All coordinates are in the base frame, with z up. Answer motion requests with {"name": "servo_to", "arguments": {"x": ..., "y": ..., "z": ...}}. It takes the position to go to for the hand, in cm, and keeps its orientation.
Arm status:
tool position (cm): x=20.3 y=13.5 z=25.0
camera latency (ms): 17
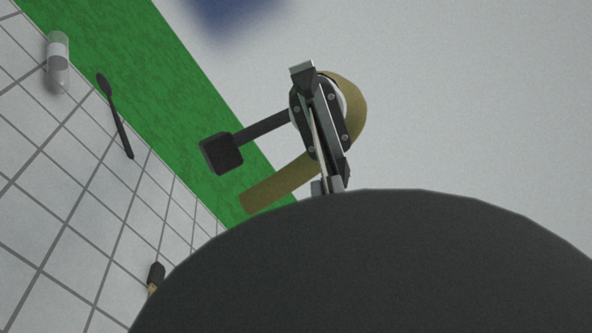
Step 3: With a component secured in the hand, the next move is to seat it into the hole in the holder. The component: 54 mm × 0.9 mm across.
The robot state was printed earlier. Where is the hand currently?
x=20.3 y=13.5 z=25.0
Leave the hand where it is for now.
{"name": "servo_to", "arguments": {"x": 20.3, "y": 13.5, "z": 25.0}}
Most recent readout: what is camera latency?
17 ms
